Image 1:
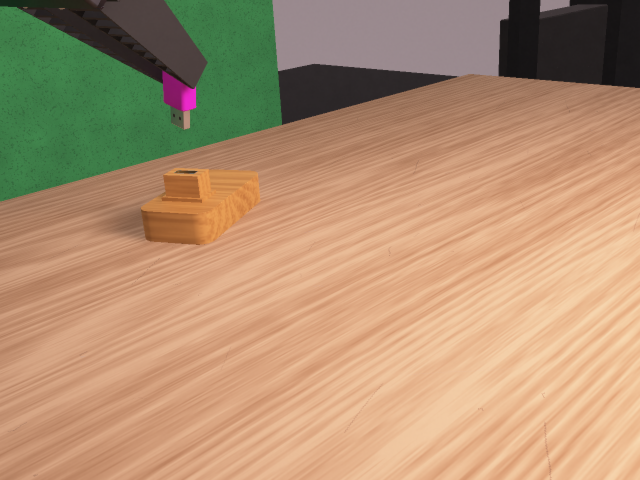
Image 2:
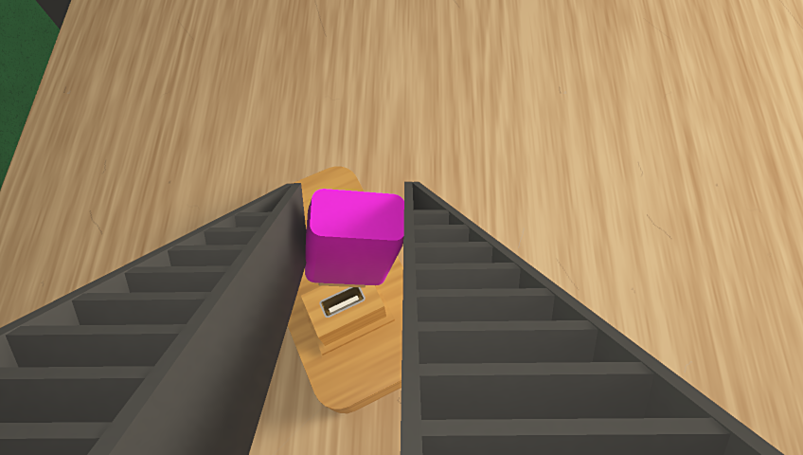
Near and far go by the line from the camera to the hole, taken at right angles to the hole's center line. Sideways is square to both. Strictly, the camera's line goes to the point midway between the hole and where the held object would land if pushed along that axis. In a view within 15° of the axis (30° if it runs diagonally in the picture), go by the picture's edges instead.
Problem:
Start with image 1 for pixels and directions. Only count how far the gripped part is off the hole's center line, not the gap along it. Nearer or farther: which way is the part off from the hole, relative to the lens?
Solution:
Nearer

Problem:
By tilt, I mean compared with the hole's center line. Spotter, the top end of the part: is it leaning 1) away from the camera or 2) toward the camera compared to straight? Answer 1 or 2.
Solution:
2

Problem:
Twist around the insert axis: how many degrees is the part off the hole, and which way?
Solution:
26°, clockwise

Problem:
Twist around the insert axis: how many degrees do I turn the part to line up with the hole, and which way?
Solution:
26°, counterclockwise

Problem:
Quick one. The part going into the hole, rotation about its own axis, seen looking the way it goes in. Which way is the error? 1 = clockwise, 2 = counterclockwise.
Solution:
1

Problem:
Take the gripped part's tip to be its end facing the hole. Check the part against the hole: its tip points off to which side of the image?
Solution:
Left

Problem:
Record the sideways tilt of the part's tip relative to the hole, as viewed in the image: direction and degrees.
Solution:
Left, 5°

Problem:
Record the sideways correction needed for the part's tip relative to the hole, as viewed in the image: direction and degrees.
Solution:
Right, 5°
